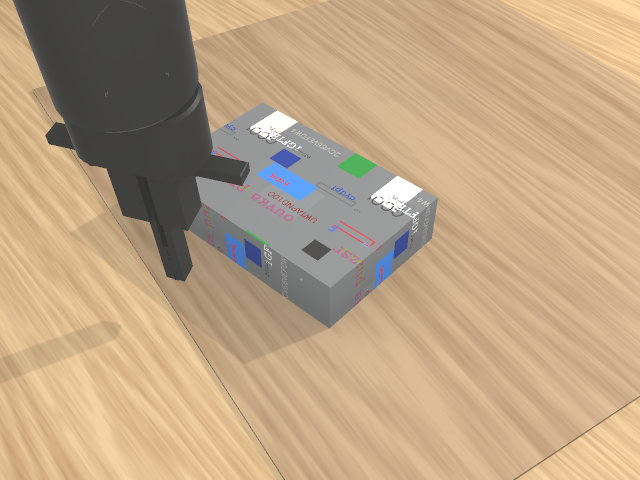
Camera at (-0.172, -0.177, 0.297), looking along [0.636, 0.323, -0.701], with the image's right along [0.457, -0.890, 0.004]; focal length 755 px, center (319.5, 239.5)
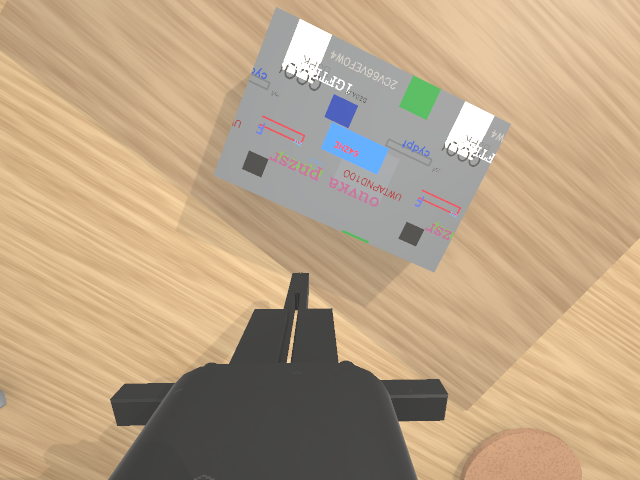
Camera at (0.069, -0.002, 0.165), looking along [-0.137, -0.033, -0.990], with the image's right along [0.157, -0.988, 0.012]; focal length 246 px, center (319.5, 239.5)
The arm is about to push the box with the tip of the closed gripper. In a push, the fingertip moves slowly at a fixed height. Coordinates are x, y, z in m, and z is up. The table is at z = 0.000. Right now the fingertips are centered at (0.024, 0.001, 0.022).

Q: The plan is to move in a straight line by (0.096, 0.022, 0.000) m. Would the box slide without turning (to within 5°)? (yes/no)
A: no
